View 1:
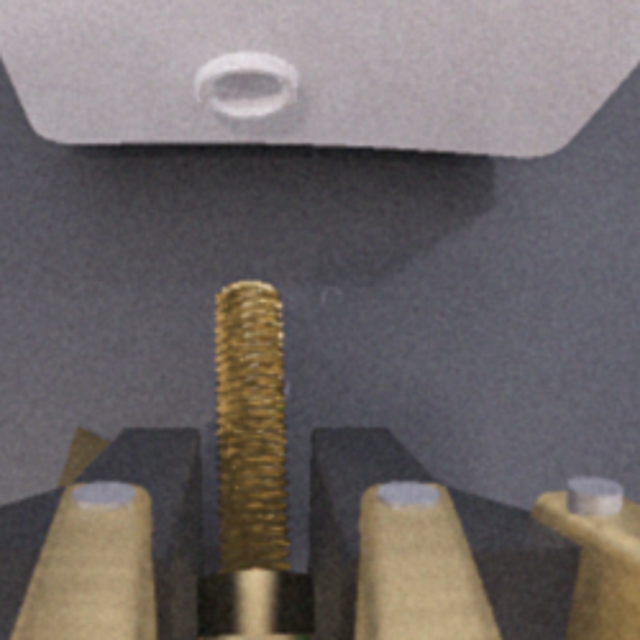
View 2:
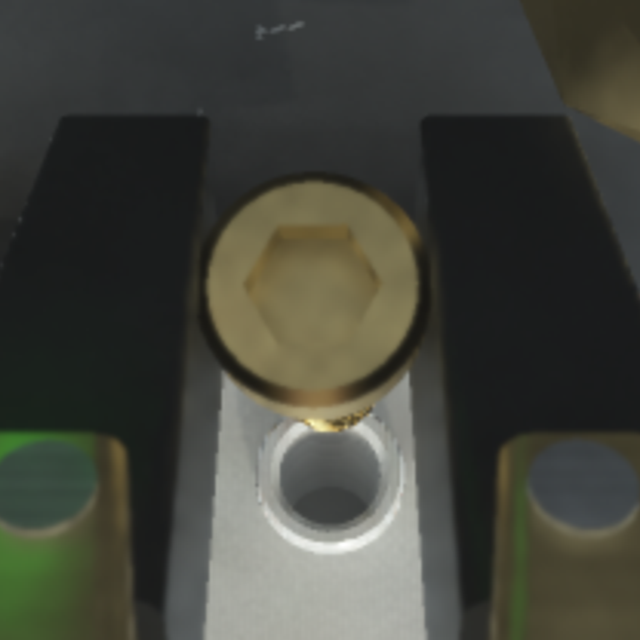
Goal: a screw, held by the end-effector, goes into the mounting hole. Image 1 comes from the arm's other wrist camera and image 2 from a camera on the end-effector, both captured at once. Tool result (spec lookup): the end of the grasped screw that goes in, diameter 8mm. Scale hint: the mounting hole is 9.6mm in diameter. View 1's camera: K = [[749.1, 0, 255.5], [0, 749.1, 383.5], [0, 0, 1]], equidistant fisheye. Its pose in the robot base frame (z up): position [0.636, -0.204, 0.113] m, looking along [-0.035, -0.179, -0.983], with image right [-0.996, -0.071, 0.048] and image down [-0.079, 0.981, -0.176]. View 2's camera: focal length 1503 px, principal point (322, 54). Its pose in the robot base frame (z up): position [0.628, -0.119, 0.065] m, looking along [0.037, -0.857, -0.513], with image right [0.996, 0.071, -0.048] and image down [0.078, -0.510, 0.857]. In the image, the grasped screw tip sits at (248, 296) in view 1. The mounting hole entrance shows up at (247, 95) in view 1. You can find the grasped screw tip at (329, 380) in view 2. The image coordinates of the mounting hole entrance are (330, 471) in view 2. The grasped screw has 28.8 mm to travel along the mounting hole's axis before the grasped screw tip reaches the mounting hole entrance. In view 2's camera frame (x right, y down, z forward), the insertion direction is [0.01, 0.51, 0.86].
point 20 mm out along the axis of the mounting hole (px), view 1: (247, 231)
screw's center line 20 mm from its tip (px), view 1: (252, 457)
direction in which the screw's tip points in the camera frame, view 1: [-0.03, -0.93, 0.37]
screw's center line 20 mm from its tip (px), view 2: (322, 342)
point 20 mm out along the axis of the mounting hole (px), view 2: (329, 404)
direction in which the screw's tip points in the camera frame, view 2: [0.03, 0.33, 0.94]
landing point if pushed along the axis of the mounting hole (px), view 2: (329, 481)
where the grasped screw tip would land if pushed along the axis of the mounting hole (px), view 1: (247, 91)
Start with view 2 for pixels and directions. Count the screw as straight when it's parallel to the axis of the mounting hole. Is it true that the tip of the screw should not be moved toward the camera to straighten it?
No
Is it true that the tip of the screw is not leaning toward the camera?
Yes
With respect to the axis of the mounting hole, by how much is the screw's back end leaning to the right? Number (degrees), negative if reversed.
-1
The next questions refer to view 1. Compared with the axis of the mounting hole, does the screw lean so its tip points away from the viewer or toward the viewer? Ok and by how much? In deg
12 degrees away
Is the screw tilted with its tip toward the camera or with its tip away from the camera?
It's tilted 12° with its tip away from the camera.
